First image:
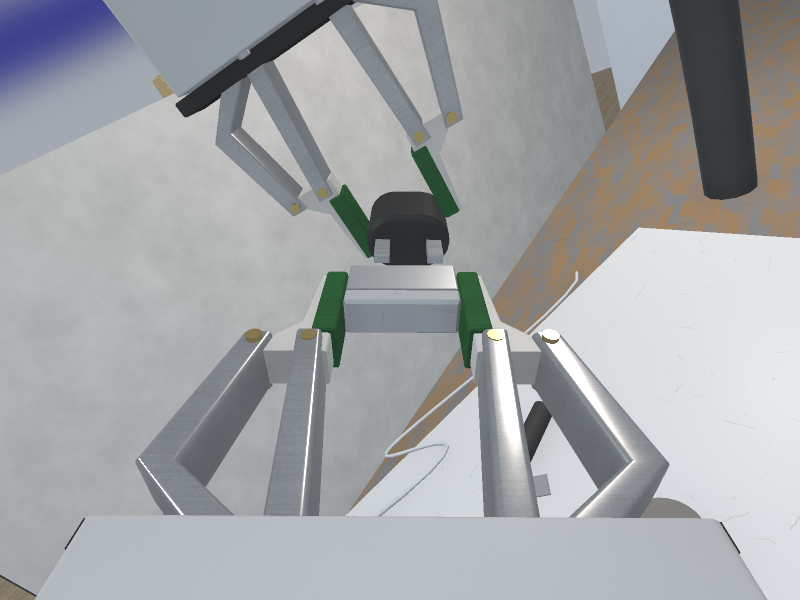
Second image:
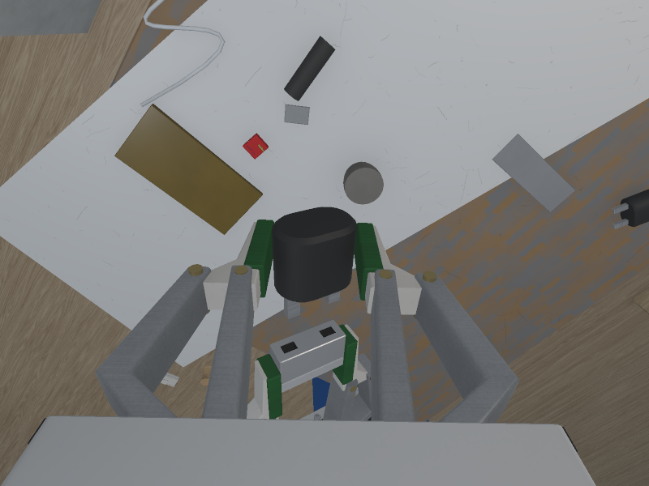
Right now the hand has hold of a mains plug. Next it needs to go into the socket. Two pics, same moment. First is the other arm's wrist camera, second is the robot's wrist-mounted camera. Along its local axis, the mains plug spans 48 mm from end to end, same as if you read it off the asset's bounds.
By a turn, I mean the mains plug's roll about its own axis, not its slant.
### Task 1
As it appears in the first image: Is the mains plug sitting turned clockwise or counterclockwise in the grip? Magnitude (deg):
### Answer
Clockwise, 30°
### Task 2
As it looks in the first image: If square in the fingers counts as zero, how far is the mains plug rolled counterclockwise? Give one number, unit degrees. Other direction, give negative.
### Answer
-30
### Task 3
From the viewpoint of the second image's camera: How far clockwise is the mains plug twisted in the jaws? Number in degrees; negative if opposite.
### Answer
-30
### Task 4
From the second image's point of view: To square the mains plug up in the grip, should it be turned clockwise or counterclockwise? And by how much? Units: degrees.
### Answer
Clockwise, 30°
